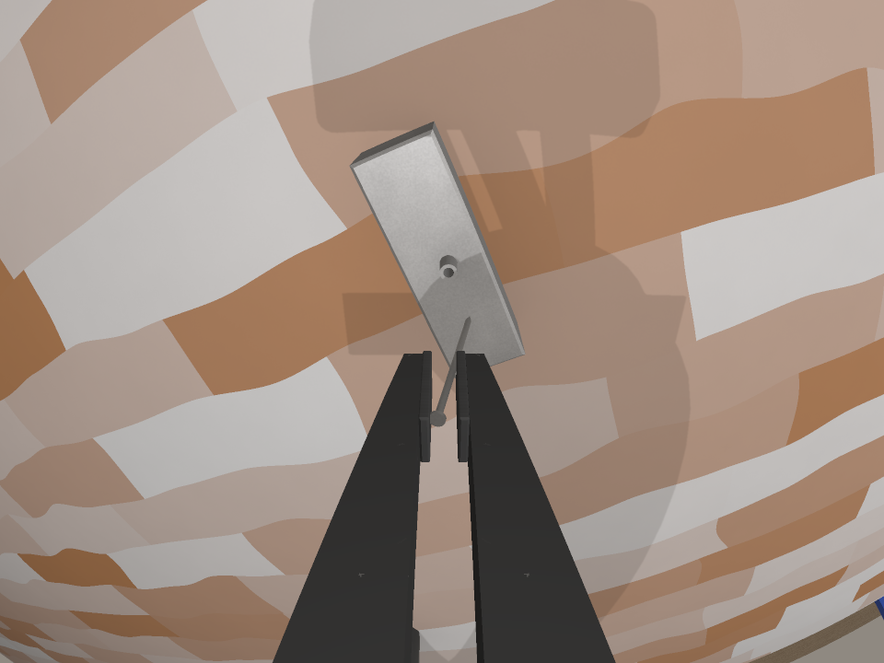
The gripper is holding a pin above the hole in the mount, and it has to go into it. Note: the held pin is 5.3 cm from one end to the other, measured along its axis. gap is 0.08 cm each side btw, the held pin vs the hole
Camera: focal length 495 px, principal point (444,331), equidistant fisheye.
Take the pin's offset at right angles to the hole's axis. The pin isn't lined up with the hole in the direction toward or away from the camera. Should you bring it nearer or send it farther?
Nearer

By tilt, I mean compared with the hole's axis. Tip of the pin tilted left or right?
Right

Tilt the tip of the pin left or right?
Left

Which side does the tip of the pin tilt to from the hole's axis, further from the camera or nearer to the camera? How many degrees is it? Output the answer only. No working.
1 degree further

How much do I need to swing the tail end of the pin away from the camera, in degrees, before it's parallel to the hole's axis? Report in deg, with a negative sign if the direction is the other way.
1

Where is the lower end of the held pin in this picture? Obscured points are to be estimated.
(469,316)

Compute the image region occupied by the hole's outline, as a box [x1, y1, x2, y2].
[443, 267, 453, 277]

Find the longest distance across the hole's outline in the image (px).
11

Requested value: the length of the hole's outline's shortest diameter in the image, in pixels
10

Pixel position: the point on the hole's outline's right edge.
(453,272)

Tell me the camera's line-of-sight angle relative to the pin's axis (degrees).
29

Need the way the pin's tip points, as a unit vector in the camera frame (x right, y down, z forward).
[0.19, -0.49, 0.85]

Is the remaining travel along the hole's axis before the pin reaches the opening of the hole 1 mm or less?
No

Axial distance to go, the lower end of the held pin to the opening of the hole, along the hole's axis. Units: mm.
5 mm

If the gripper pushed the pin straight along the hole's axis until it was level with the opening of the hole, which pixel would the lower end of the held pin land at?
(468,309)

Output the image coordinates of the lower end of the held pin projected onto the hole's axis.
(448,279)
